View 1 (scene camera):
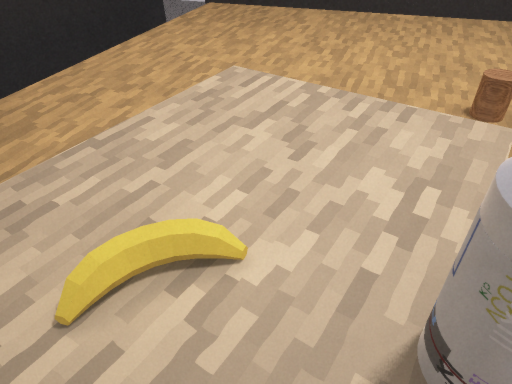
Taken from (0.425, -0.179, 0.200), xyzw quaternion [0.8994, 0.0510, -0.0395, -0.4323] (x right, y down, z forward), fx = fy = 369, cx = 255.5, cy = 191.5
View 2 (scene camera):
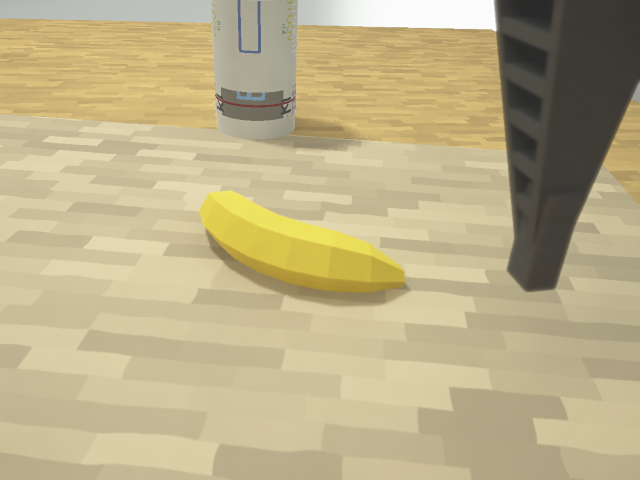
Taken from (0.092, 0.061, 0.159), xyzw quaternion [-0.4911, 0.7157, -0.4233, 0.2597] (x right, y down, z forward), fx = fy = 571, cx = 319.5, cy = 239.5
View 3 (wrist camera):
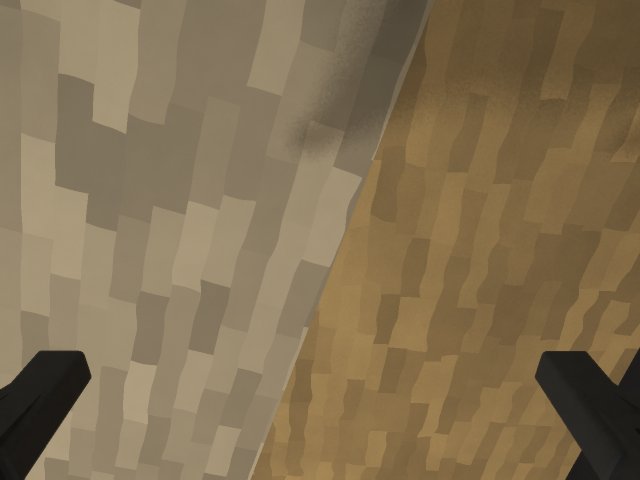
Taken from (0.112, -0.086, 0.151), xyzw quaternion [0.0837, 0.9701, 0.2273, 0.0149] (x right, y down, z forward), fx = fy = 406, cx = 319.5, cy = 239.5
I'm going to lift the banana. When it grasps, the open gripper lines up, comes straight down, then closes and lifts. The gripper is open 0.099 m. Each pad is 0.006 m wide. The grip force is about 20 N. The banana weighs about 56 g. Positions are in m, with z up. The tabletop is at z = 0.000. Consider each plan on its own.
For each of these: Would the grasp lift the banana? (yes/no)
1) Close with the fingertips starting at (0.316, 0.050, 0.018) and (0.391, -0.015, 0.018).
no
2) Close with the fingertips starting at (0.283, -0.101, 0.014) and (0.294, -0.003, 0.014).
no
